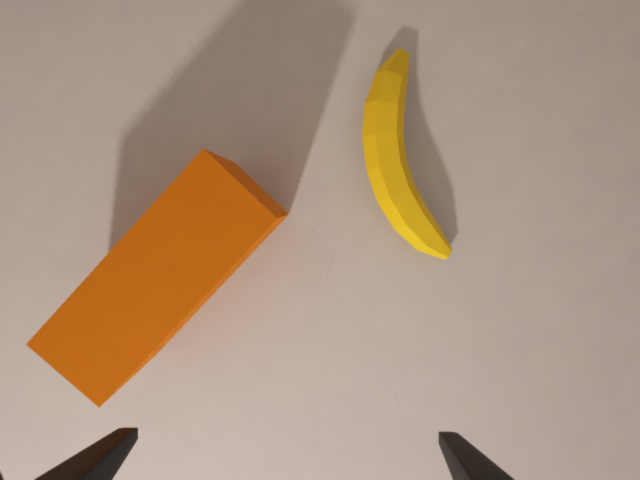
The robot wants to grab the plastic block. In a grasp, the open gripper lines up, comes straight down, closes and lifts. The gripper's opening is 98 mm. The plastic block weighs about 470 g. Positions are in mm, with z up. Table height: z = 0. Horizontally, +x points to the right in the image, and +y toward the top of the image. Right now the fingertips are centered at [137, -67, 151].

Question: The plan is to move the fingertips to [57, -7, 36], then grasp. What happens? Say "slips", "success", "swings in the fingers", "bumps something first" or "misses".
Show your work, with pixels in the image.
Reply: Open fingertips: [93, 226] and [253, 228]
Their height above the table: 36 mm
Way in: a finger hits the plastic block at [242, 237].
Answer: bumps something first
